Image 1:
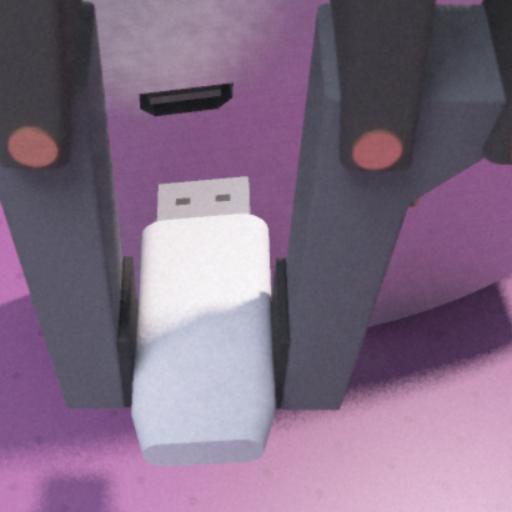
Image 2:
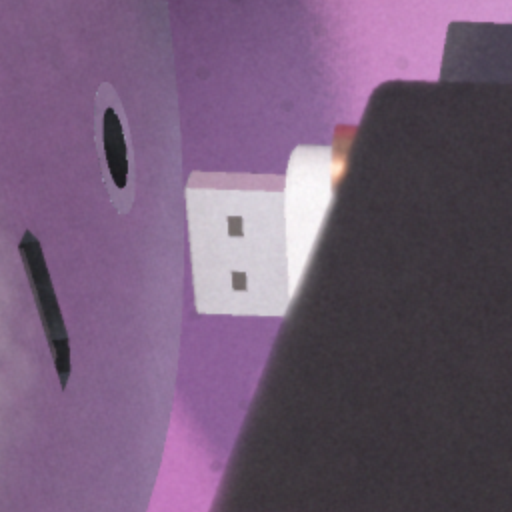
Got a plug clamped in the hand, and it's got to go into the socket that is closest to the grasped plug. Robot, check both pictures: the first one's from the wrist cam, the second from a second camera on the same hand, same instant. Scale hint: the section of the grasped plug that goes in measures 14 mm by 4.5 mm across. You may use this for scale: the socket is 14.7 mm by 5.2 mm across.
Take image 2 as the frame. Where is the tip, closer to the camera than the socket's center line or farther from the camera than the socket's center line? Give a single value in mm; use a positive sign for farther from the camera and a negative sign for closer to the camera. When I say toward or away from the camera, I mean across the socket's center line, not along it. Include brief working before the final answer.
Image 2: tip at (194, 237), socket at (47, 305)
Image 1: tip at (204, 189), socket at (186, 100)
Let g be the gap along the axis, d the offset away from image 2's camera, and s the offset downward in image 2
s ≈ -4.0 mm
In image 2 it looks 13.3 mm out along the axis: 0.95 g + 0.31 d = 13.3
In image 1 it looks -0.2 mm across the axis (right is positive): -0.59 d - 0.81 s = -0.2
Solving: g = 12.1 mm, d = 5.8 mm
=> +5.8
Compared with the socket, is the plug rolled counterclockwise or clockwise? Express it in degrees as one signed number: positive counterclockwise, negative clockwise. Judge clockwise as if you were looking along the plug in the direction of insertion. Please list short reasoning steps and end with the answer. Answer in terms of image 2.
Across its tip, its midline runs from (188, 173) to (200, 297)
Matched to the socket, that would run from (191, 168) to (198, 303)
So it's rolled about 8° counterclockwise
=> +8
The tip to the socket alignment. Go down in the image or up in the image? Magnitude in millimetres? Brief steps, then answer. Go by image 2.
Tip at (194, 237), socket at (47, 305)
Gap along the axis ≈ 12.2 mm
Pushed straight in, it lands at (62, 257)
Its miss has a component of 44.9 px up in the image
Scale that way ≈ 11.24 px/mm
Offset = 44.9 / 11.24 = 4.0 mm
=> 4.0 mm down
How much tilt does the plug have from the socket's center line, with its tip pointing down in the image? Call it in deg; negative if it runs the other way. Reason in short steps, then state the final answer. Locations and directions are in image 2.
Tip at (194, 237)
10 mm back along its center line: (304, 241)
If it were straight, that would be at (303, 220)
The difference has a component of 20.8 px down in the image
At about 10.96 px/mm, that's 20.8 / 10.96 = 1.9 mm
Its tail end leans asin(1.9 / 10) = 11° that way, so its tip points up in the image
=> -11
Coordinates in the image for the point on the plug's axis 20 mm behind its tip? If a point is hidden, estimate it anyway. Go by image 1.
(204, 290)
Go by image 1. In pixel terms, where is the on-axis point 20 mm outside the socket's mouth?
(208, 201)
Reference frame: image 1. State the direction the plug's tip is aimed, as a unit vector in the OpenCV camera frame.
[0.00, -0.85, 0.52]
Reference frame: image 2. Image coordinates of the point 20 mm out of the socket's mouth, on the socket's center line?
(275, 270)
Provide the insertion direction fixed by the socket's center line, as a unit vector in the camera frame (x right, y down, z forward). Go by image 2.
[-0.99, 0.15, -0.02]
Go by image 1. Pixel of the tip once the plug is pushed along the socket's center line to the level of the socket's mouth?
(192, 131)
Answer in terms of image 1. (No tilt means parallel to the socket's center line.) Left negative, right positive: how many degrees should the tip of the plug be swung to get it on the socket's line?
-9°
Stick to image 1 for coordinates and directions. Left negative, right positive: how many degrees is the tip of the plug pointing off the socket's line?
9°
